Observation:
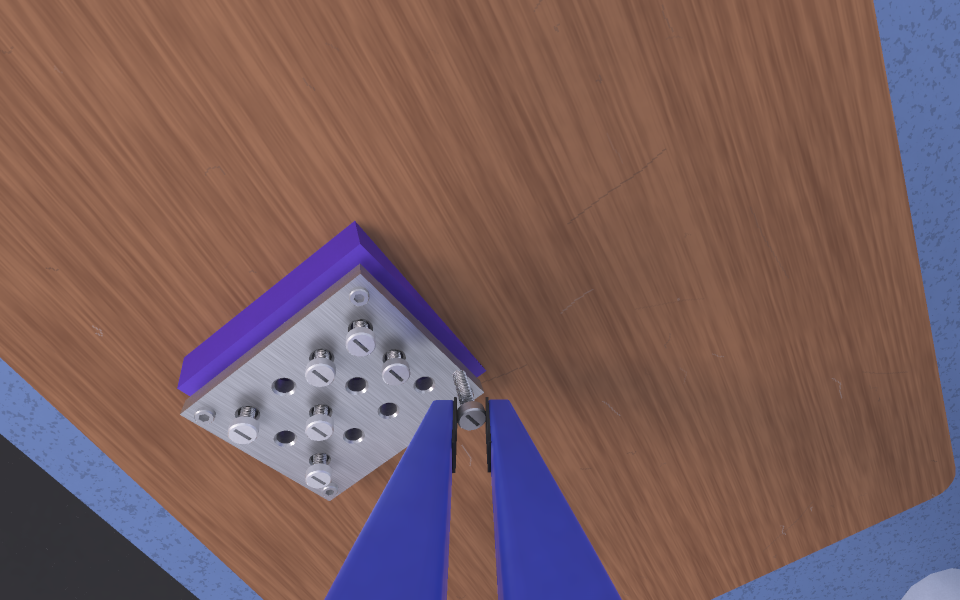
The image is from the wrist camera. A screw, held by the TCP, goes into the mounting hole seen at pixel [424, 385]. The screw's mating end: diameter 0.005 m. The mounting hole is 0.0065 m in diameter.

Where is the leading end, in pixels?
(459, 374)
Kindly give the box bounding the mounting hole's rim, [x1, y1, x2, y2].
[415, 378, 433, 391]
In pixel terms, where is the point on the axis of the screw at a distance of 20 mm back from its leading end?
(470, 413)
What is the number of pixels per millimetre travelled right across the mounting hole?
2.7
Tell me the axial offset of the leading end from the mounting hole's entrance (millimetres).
6.4 mm
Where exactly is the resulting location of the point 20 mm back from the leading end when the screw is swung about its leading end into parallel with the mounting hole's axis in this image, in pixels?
(470, 413)
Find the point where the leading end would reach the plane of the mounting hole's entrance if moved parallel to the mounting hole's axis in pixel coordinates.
(455, 363)
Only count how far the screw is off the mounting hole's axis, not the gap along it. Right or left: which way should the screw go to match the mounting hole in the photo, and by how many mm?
Left, 13.0 mm
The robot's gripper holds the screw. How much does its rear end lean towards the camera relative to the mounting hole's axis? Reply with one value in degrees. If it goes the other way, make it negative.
0.0
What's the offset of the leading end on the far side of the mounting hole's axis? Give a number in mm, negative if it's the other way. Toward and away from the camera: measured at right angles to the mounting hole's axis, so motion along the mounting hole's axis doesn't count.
-6.0
